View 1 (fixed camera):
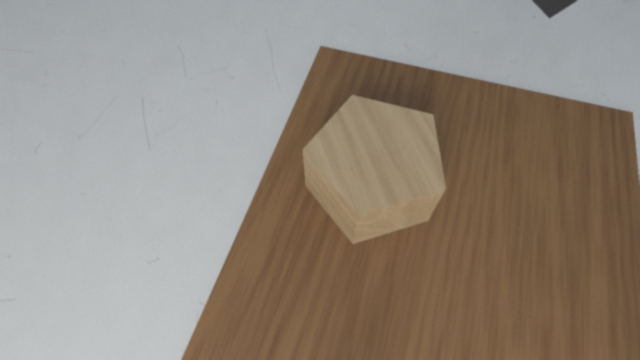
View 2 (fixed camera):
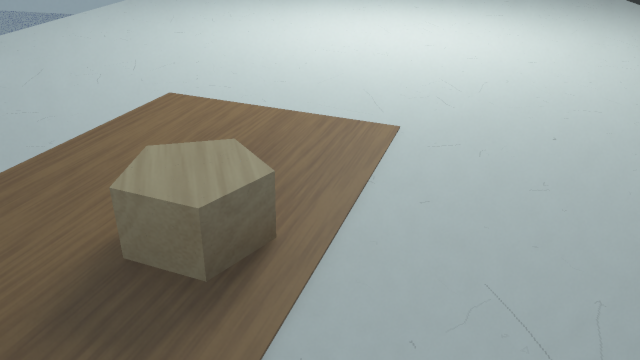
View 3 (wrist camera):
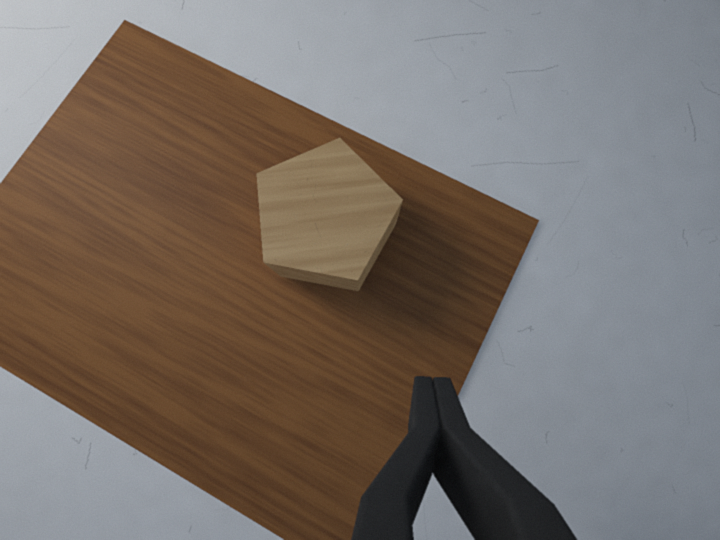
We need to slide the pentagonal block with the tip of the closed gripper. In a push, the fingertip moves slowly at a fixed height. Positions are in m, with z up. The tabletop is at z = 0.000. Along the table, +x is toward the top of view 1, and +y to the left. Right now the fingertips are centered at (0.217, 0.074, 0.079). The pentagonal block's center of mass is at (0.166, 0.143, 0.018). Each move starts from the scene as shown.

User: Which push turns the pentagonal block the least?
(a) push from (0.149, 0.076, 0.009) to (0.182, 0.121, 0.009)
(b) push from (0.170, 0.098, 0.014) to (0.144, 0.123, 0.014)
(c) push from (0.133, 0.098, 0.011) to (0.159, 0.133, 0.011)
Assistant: (c)

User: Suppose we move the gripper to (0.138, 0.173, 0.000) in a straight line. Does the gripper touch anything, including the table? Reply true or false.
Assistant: true

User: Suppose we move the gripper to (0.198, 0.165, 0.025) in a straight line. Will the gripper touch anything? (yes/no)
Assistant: yes

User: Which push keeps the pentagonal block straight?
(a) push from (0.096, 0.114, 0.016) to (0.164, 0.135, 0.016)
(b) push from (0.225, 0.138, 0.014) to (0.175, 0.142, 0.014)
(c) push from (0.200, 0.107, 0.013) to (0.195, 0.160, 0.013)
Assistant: (b)

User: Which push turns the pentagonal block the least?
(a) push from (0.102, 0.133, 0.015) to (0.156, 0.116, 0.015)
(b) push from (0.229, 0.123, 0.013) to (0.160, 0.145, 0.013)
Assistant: (b)
